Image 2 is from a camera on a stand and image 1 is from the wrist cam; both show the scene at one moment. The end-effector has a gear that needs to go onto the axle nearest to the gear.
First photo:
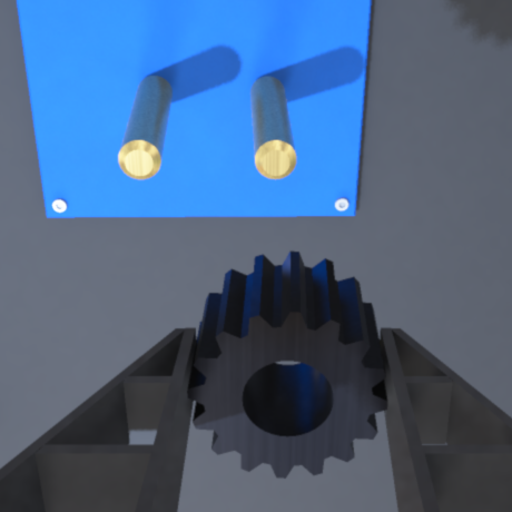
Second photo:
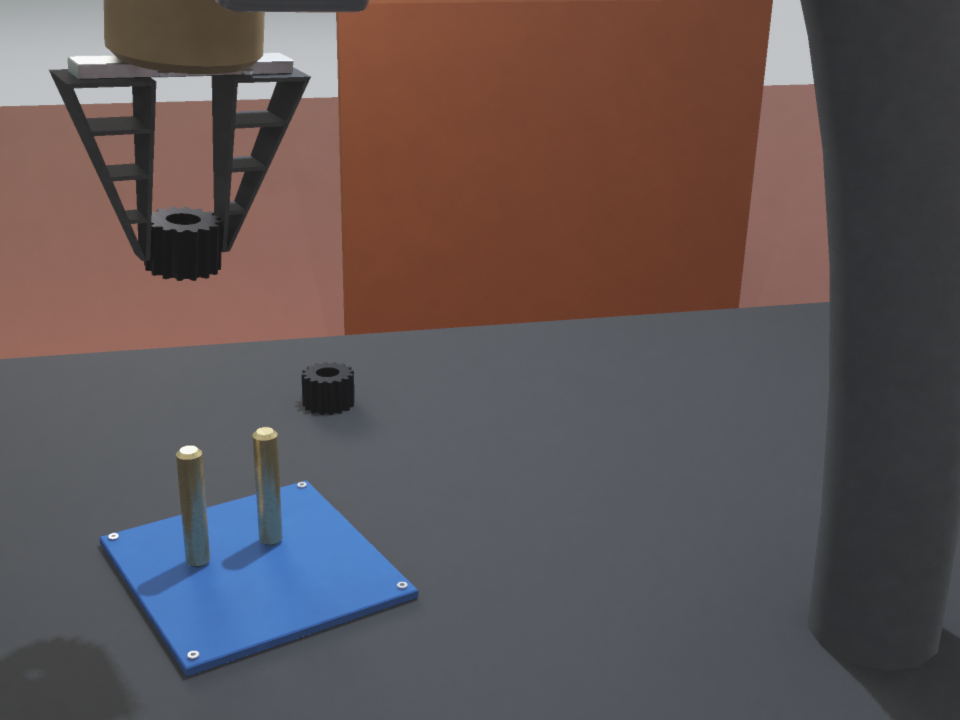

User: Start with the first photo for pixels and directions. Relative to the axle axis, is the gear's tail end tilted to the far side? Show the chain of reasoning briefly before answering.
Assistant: If it were straight, the gear would be seen about 35° from end-on
It's seen about 30° from end-on
Its tail end leans 35 - 30 = 5° to the near side, so its leading end points to the far side
So: No
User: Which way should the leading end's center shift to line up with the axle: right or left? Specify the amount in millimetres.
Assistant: Right, 1.7 mm
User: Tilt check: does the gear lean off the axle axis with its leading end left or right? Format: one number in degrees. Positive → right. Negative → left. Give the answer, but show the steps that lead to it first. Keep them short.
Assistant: Leading end at [288, 330]
20 mm back along its center line: [287, 393]
If it were straight, that would be at [295, 400]
The difference has a component of 6.8 px left
At about 6.17 px/mm, that's 6.8 / 6.17 = 1.1 mm
Its tail end leans asin(1.1 / 20) = 3° that way, so its leading end points right
So: +3
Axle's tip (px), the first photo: [276, 162]
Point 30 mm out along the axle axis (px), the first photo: [282, 211]
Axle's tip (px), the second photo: [188, 449]
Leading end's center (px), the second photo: [182, 267]
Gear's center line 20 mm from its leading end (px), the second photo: [183, 222]
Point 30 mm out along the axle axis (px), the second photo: [183, 390]
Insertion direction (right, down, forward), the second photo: [-0.02, 0.92, 0.40]
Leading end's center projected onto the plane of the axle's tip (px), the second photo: [197, 453]
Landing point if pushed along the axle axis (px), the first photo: [267, 144]
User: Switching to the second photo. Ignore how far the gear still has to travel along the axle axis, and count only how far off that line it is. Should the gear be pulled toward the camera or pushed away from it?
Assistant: pushed
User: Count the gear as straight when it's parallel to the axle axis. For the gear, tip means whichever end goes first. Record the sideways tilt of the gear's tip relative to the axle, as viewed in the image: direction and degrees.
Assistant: Left, 5°
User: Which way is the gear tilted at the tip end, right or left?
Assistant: Left
